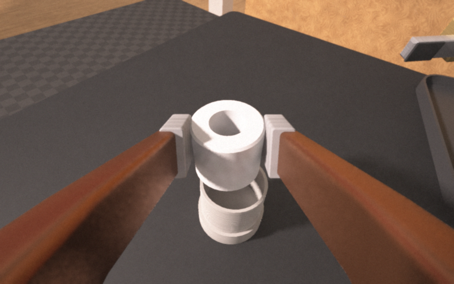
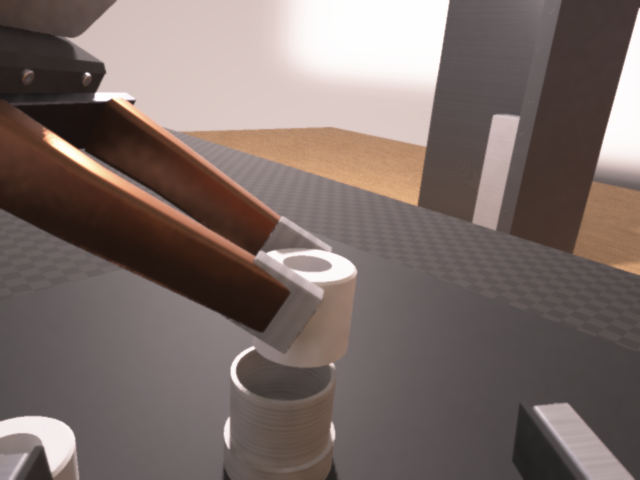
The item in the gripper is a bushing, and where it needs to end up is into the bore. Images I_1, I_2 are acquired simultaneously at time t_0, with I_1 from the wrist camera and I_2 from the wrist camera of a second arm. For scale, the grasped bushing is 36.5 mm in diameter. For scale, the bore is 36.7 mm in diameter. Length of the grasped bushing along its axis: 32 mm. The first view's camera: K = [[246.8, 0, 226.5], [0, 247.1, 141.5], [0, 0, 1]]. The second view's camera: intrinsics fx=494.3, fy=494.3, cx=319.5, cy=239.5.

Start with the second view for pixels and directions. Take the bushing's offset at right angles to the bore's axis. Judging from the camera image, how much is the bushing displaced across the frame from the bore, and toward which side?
5.3 mm toward the right
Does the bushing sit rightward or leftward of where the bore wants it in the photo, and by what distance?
Rightward, 5.3 mm
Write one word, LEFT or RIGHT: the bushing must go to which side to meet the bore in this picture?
LEFT
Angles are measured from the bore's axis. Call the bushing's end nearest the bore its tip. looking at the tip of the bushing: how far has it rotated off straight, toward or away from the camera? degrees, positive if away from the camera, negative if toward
-3°
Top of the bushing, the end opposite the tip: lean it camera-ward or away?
Camera-ward
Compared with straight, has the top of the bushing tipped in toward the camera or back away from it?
It has tipped 3 degrees back away from the camera.
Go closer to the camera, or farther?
Closer.
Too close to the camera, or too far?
Too far.
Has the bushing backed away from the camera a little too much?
Yes
